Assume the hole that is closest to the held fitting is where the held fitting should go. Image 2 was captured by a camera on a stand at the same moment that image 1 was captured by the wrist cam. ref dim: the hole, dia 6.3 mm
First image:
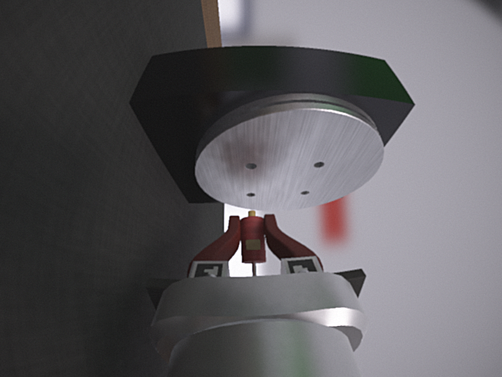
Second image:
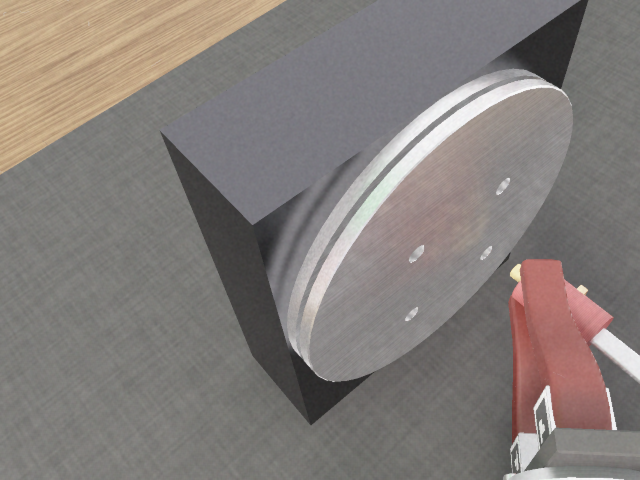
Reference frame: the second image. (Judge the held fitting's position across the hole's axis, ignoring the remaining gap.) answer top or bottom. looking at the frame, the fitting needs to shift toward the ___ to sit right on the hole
bottom

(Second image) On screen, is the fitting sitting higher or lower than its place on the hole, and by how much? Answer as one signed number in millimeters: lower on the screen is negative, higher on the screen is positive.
+1.7 mm
